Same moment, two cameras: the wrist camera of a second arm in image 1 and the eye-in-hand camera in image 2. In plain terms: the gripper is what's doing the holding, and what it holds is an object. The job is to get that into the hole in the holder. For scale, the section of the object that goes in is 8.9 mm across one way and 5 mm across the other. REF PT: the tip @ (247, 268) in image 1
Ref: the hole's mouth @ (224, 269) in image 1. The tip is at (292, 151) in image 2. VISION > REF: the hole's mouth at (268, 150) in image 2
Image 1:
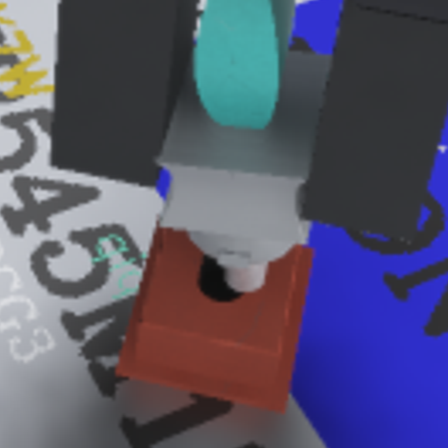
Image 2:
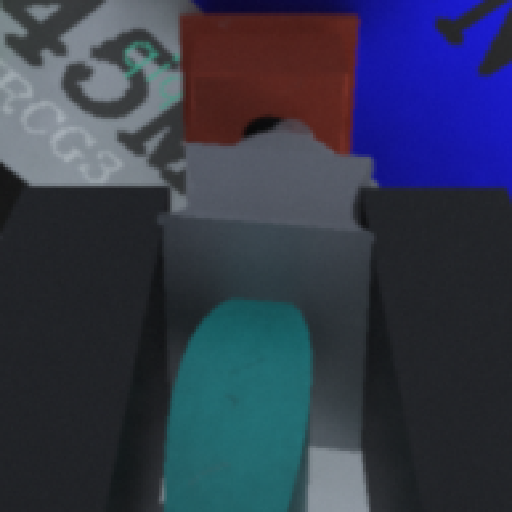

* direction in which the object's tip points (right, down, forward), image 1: [0.08, 0.79, 0.60]
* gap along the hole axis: 1 mm
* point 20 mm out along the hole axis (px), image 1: (240, 169)
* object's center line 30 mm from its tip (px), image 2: (257, 372)
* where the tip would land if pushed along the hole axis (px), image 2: (292, 146)

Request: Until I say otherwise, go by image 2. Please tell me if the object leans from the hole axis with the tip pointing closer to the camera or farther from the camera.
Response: farther
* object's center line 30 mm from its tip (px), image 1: (246, 83)
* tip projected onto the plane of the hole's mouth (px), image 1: (246, 271)
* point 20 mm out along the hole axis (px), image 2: (269, 297)

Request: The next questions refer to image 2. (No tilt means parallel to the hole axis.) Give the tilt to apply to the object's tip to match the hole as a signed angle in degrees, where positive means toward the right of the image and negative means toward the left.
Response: -7.0°

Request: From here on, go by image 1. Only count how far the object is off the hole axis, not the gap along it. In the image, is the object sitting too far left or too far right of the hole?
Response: Right

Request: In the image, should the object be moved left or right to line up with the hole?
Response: Left

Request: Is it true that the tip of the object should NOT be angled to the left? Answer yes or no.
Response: no
